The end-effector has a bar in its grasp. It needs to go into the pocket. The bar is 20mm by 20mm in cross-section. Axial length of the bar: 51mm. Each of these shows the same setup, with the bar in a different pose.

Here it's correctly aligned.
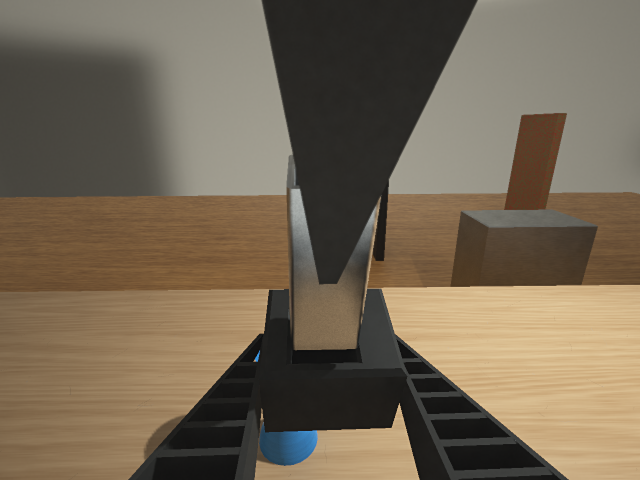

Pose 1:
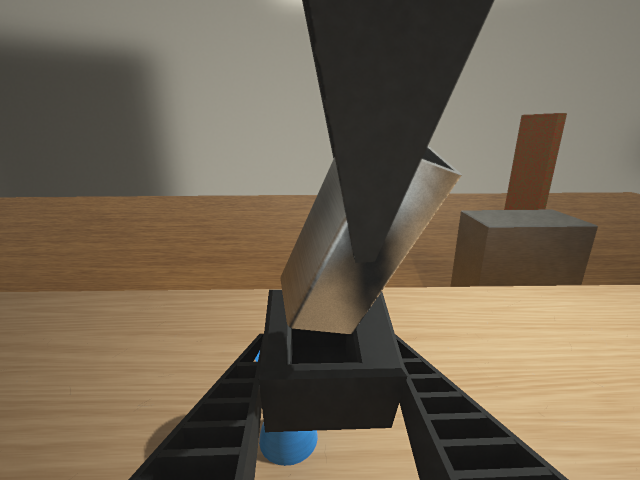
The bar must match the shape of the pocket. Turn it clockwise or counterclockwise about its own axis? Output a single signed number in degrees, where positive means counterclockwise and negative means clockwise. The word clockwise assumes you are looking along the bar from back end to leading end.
-9
